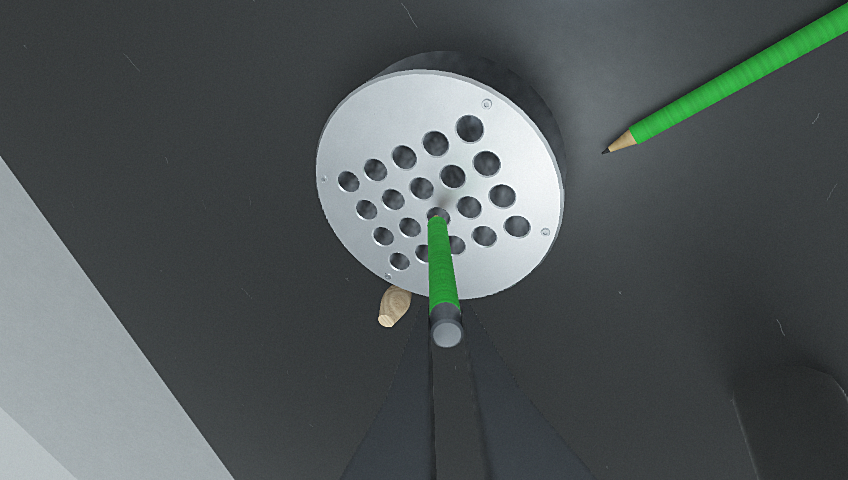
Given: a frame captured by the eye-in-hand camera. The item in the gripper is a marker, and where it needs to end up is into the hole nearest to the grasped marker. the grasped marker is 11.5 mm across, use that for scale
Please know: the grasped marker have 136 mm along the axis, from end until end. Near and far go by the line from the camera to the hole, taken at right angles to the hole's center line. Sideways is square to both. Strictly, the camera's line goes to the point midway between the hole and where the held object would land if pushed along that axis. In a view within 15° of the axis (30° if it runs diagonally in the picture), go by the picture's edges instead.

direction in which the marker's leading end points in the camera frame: [0.00, -0.35, 0.94]

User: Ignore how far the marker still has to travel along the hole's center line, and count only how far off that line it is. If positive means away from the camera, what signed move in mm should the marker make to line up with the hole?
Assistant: +1.7 mm

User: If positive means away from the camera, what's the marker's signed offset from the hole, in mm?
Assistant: -1.7 mm

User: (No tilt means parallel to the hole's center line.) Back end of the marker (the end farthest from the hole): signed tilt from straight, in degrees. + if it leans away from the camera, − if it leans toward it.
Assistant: -20°

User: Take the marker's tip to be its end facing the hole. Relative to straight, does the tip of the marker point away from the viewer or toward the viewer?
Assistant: away
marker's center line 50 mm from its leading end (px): (438, 244)
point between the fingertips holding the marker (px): (445, 317)
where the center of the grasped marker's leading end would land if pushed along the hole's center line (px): (436, 215)

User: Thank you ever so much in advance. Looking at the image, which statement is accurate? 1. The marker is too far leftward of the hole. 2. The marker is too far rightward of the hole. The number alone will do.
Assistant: 1

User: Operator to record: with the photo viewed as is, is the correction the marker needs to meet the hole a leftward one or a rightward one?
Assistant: Rightward
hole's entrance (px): (437, 218)

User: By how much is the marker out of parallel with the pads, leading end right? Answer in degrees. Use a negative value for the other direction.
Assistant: 0
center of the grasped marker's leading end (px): (436, 215)

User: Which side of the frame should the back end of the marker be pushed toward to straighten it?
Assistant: Left
